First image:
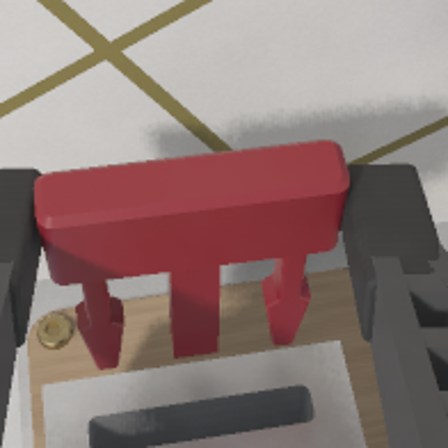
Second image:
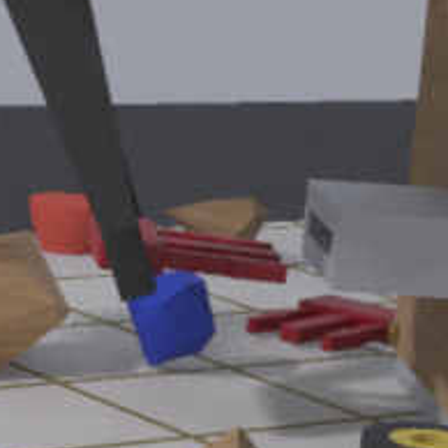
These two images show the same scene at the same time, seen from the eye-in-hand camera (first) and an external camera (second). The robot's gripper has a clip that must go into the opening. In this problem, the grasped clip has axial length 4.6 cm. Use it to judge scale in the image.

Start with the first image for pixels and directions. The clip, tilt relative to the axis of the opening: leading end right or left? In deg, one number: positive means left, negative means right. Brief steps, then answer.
Leading end at (194, 342)
30 mm back along its center line: (193, 244)
If it were straight, that would be at (186, 233)
The difference has a component of 5.5 px right
At about 7.82 px/mm, that's 5.5 / 7.82 = 0.7 mm
Its back end leans asin(0.7 / 30) = 1° that way, so its leading end points left
=> 1
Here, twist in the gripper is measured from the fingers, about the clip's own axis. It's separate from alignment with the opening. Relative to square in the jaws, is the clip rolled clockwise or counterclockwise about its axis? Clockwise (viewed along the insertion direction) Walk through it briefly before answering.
Across its leading end, its midline runs from (95, 355) to (291, 329)
Square in the fingers, that would run from (95, 343) to (292, 341)
So it's rolled about 7° counterclockwise
=> counterclockwise
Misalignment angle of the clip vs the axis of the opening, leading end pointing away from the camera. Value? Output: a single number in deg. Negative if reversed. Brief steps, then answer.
If it were straight, the clip would be seen about 27° from end-on
It's seen about 24° from end-on
Its back end leans 27 - 24 = 3° closer to the camera, so its leading end points farther from the camera
=> 3
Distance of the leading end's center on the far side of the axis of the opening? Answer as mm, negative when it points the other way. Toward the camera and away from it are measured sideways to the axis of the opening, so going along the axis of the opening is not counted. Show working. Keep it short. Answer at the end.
The first image: leading end at (194, 342), opening at (201, 419)
The second image: leading end at (278, 263), opening at (320, 233)
Let g be the gap along the axis, d the offset away from the first image's camera, and s the offset to the right in the first image
s ≈ -0.3 mm
In the first image it looks 11.1 mm out along the axis: 0.4 g + 0.92 d = 11.1
In the second image it looks 9.5 mm out along the axis: 0.98 g + 0.05 d + 0.17 s = 9.5
Solving: g = 9.3 mm, d = 8.0 mm
=> 8.0
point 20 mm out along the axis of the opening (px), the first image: (197, 359)
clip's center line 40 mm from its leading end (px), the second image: (117, 242)
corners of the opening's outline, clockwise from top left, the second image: (309, 208), (333, 233), (330, 259), (307, 232)
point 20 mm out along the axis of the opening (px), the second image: (239, 228)
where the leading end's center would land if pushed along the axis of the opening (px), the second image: (316, 265)
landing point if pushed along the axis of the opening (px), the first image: (196, 370)
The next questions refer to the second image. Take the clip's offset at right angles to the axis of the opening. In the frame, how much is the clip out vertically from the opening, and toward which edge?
7.9 mm, toward the bottom edge
